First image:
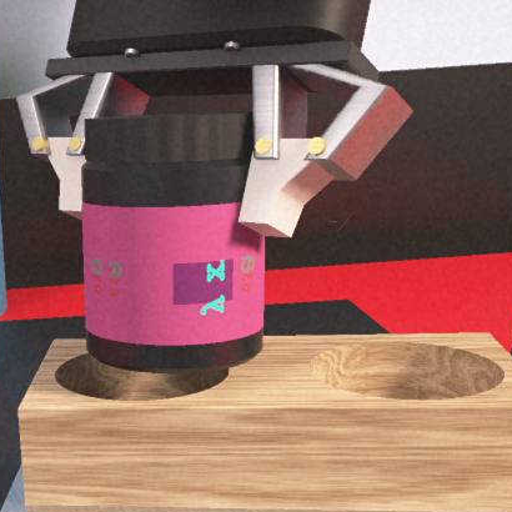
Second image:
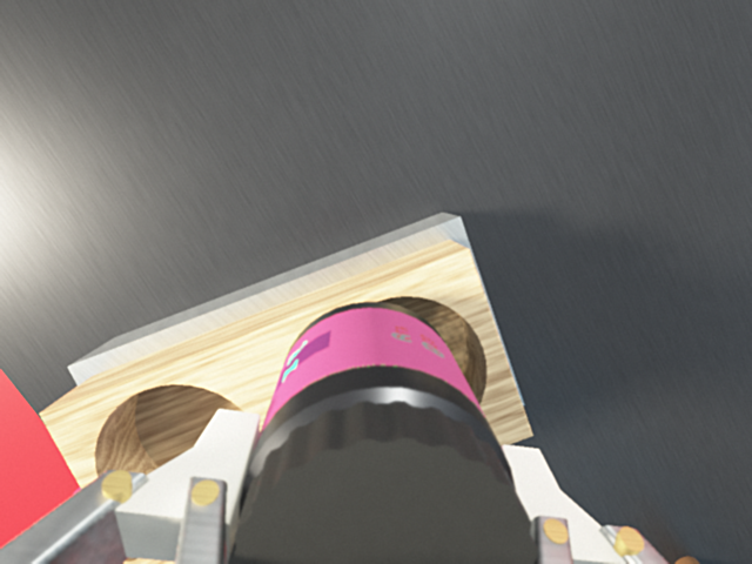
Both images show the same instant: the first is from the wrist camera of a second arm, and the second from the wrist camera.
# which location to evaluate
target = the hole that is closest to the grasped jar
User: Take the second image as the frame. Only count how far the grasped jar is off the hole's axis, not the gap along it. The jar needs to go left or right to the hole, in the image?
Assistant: Right

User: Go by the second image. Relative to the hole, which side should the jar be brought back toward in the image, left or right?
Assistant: Right

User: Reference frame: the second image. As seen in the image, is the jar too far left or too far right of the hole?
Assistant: Too far left

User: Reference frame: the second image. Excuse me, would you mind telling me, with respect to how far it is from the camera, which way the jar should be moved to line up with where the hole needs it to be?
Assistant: Farther from the camera

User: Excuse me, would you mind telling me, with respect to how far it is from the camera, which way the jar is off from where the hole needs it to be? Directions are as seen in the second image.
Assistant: Too near the camera

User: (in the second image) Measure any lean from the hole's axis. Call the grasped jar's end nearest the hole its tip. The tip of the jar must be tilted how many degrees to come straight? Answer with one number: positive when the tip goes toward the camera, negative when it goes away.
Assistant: -3°
